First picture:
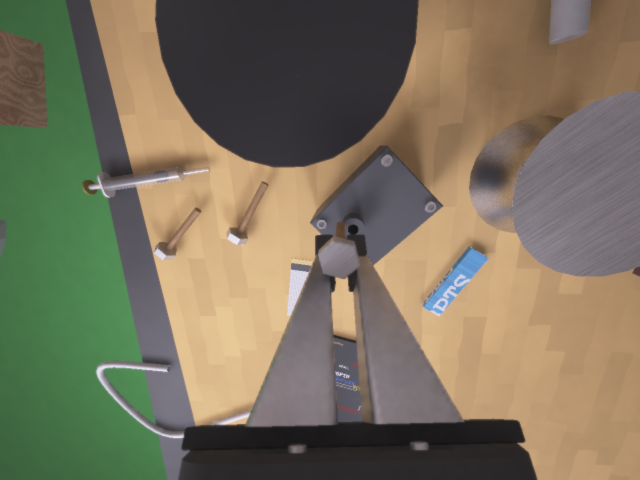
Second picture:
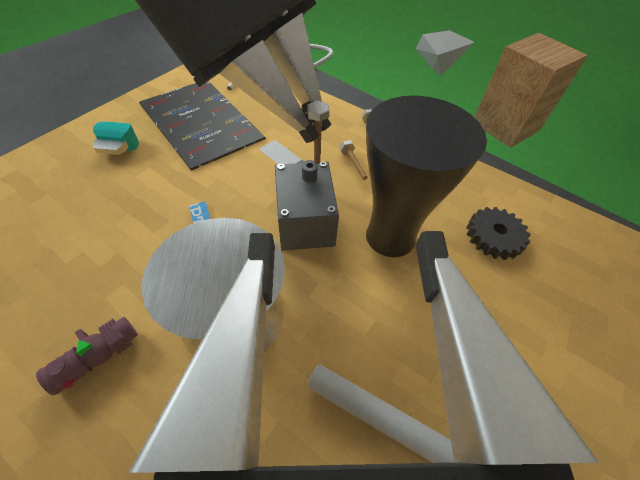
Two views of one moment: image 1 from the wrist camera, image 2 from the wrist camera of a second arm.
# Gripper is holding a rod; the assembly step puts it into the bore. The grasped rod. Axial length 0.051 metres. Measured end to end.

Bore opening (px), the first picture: (353, 229)
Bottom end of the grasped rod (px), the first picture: (340, 226)
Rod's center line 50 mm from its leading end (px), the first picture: (338, 260)
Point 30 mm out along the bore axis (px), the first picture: (353, 247)
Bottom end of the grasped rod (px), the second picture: (317, 161)
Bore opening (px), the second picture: (309, 165)
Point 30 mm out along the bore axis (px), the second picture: (310, 134)
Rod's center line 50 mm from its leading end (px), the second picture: (318, 107)
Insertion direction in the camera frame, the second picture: [-0.03, 0.59, 0.81]
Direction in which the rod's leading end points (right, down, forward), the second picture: [-0.02, 0.58, 0.82]
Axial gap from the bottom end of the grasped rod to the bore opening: 0.5 mm
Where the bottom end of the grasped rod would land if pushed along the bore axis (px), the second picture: (317, 162)
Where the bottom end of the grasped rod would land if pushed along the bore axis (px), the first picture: (340, 225)
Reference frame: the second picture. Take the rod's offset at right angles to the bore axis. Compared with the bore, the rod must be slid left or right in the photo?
Left
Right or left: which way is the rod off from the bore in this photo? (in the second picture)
It's off to the right.
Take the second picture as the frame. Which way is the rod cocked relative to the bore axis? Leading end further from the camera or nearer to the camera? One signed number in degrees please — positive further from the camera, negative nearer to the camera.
1
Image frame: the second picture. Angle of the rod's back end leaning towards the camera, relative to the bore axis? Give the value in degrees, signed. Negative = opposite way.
1
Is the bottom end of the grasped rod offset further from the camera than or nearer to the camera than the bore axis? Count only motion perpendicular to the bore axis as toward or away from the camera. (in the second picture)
Further
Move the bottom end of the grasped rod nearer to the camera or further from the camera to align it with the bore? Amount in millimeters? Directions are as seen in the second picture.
Nearer, 4.1 mm
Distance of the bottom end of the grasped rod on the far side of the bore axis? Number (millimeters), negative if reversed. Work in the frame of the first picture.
-1.9
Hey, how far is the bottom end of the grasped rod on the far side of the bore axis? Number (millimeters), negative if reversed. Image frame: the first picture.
-1.9
